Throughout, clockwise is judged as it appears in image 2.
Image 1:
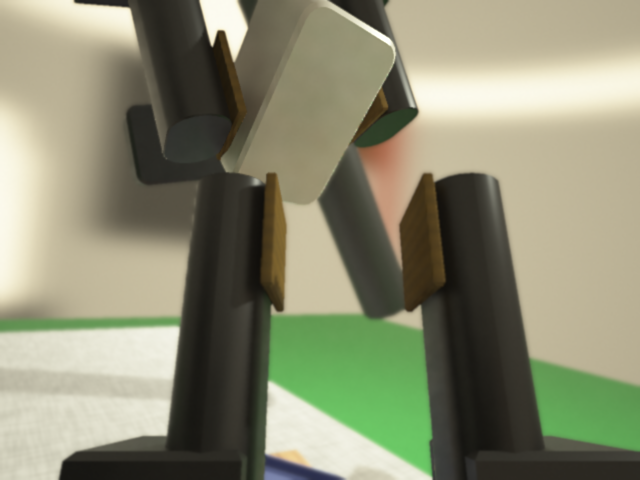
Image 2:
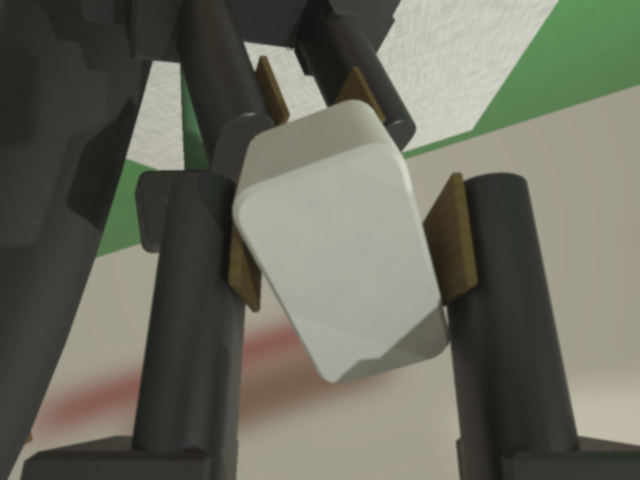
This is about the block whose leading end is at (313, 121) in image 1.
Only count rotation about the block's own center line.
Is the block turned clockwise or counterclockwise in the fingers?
Counterclockwise
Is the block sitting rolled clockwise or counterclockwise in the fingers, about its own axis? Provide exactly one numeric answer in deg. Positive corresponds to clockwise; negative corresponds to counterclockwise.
-20
